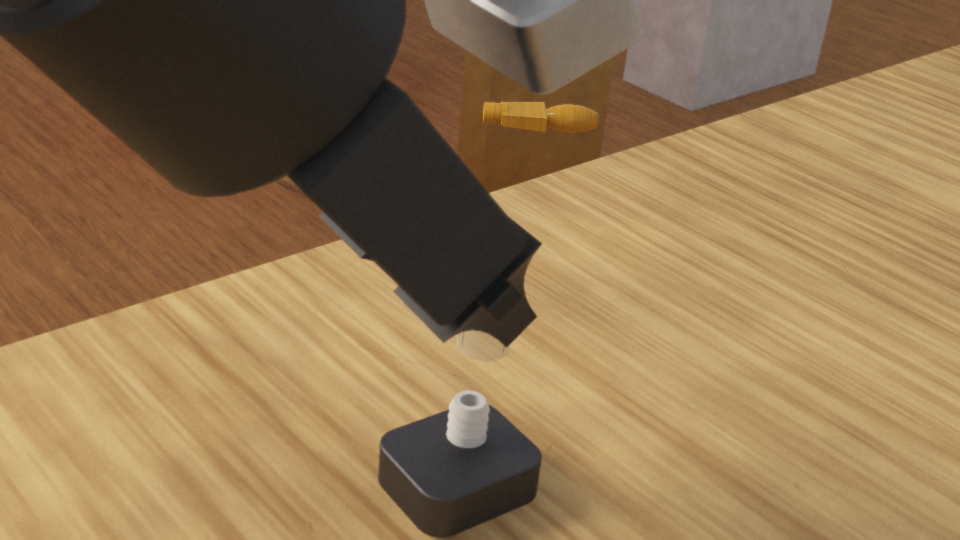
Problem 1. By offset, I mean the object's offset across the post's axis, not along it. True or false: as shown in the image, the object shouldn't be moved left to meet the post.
False
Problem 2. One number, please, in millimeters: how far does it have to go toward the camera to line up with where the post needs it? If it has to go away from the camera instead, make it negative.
+2 mm
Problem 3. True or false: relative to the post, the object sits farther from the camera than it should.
True
